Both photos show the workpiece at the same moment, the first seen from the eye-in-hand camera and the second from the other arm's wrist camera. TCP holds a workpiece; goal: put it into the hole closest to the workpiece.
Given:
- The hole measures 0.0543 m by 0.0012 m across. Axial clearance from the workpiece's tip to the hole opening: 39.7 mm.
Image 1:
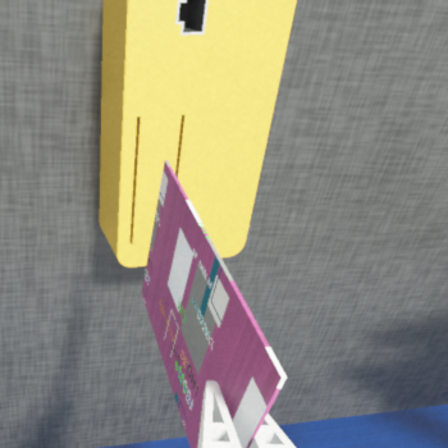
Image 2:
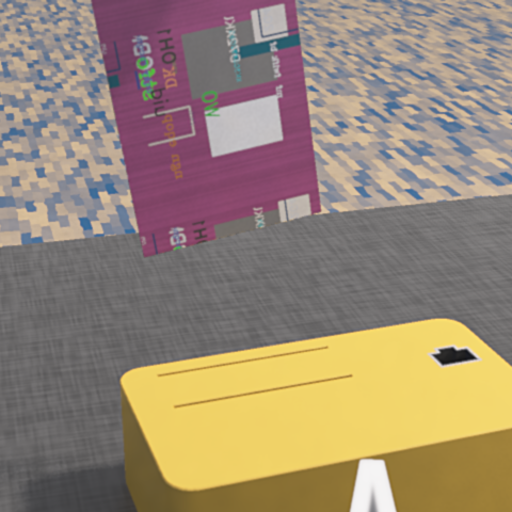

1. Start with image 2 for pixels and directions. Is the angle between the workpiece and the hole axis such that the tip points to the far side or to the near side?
near side

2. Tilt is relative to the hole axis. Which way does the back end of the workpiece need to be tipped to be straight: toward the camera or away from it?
The back end needs to be tipped toward the camera.

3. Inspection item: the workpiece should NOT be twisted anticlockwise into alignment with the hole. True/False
False

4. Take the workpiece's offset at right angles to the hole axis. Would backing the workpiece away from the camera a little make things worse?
Yes
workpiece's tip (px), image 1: (152, 233)
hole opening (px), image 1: (134, 186)
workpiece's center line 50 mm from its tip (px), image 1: (194, 337)
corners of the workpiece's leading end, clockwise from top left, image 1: (163, 164), (166, 164), (144, 290), (141, 290)
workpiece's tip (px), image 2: (233, 234)
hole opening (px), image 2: (244, 360)
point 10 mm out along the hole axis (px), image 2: (244, 331)
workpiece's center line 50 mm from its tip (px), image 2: (205, 62)
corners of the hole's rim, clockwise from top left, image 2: (160, 373), (323, 346), (324, 348), (161, 375)
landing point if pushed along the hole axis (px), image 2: (233, 353)
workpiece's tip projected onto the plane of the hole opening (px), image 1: (122, 191)
